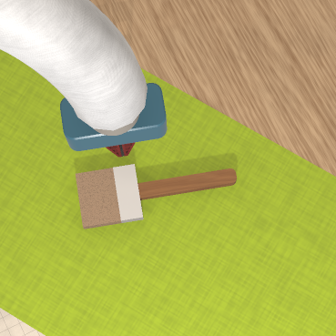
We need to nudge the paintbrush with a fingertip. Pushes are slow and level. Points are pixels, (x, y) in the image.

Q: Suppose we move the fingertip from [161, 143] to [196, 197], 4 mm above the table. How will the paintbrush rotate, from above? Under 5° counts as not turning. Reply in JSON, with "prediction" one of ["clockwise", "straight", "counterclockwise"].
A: {"prediction": "clockwise"}
